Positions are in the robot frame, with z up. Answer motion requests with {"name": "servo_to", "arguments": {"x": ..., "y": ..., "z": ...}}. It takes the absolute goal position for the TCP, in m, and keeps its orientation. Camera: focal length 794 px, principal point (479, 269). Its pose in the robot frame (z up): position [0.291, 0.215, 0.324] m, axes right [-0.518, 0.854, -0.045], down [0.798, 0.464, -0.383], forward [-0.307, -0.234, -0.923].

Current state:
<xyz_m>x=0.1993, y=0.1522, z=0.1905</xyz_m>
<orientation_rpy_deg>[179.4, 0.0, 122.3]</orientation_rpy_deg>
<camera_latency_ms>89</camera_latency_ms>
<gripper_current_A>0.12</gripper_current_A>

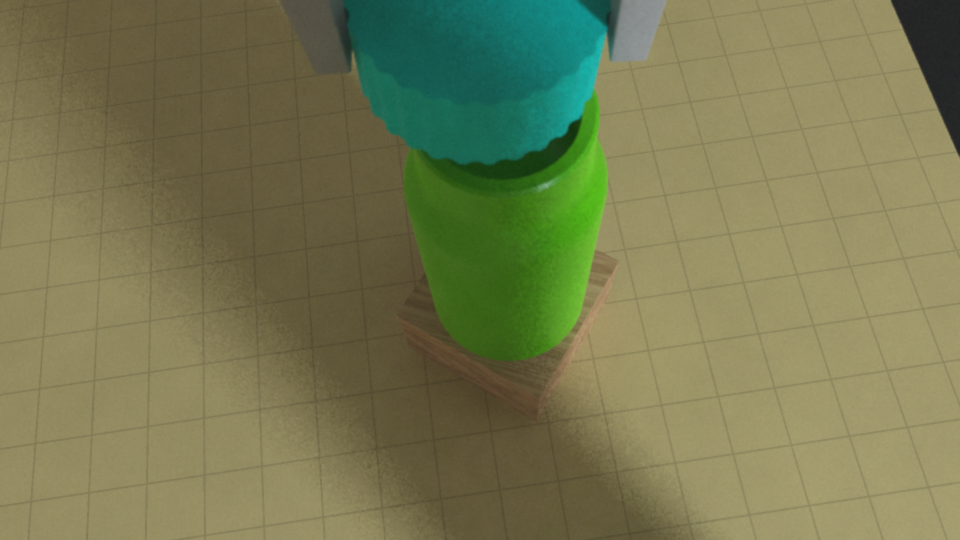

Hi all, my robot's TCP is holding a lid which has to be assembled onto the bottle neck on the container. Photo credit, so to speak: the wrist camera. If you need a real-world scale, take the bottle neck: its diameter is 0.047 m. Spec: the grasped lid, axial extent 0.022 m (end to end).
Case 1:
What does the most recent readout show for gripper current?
0.12 A
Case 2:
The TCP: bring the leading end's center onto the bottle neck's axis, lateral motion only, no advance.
{"name": "servo_to", "arguments": {"x": 0.1977, "y": 0.1575, "z": 0.1905}}
